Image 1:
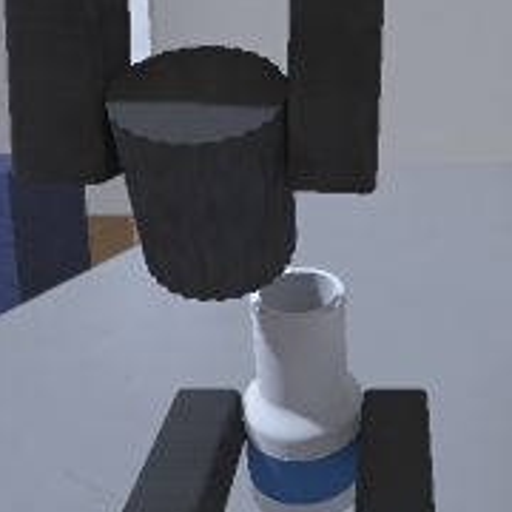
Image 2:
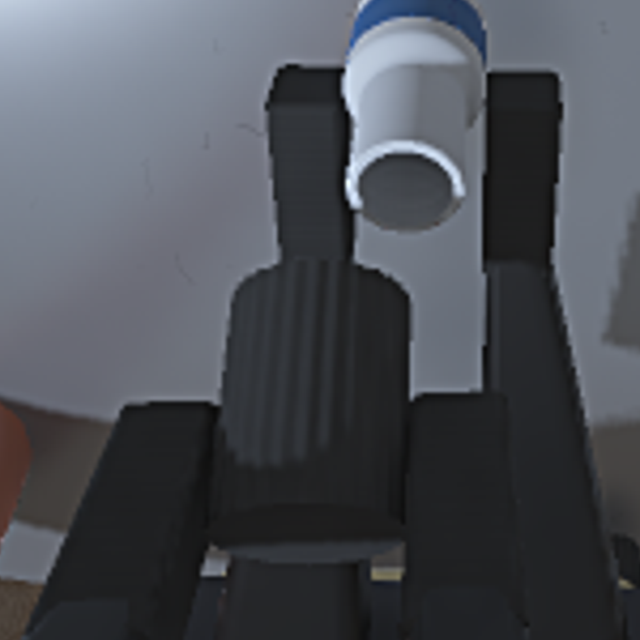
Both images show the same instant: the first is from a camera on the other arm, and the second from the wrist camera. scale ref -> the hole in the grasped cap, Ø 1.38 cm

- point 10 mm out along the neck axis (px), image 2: x=399, y=254
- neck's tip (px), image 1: x=298, y=291

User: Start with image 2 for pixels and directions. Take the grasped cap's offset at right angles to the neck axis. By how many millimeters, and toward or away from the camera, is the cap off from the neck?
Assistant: 7.4 mm away from the camera.

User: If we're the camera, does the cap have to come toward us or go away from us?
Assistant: toward us
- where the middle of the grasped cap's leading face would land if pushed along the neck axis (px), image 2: x=334, y=231
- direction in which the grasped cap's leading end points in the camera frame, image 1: [-0.06, 0.77, 0.64]
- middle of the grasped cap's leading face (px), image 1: x=222, y=244
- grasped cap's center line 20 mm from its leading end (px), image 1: x=203, y=111
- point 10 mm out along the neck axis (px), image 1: x=294, y=226
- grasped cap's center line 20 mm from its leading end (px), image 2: x=309, y=503
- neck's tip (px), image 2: x=405, y=189
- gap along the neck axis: 10.7 mm
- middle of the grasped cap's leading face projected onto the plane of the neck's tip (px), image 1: x=229, y=317

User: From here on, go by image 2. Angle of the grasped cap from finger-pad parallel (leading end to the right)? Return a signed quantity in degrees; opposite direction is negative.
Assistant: 0

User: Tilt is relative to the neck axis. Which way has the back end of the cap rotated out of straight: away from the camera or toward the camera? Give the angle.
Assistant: Away from the camera, 17°

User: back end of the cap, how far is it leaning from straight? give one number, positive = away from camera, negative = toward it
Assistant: +17°

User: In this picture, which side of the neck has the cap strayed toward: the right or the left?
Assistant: It has strayed toward the left.
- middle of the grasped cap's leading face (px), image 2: x=322, y=302
